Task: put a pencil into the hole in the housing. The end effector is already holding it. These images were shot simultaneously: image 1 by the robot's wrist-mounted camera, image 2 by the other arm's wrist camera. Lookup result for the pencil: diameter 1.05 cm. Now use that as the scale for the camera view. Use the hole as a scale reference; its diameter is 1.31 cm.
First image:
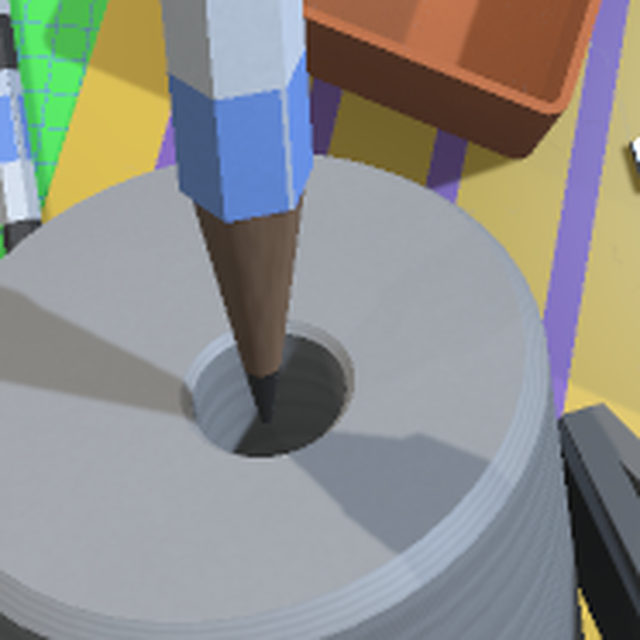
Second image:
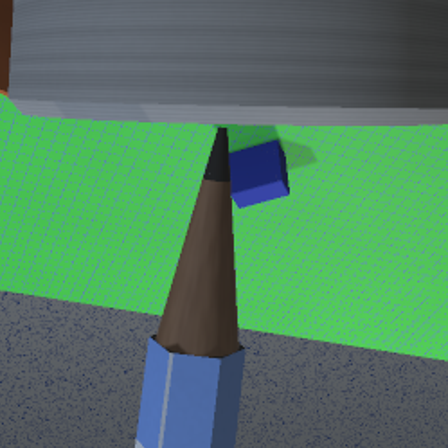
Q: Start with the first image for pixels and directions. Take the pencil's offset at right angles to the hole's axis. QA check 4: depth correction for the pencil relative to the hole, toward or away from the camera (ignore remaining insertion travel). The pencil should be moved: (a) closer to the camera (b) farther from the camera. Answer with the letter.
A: b
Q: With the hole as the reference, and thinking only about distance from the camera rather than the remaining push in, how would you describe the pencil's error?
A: Closer to the camera than the target
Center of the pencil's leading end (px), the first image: [266, 418]
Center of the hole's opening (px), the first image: [267, 385]
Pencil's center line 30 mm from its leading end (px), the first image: [240, 97]
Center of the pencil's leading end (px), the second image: [222, 127]
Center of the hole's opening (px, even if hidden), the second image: [215, 117]
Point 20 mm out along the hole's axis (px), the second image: [211, 296]
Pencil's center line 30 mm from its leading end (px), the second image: [189, 412]
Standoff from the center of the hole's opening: 1 mm
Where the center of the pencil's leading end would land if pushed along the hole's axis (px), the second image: [223, 118]
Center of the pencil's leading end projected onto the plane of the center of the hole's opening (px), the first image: [268, 428]
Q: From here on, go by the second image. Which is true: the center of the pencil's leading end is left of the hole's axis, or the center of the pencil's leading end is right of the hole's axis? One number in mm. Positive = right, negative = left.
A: 1
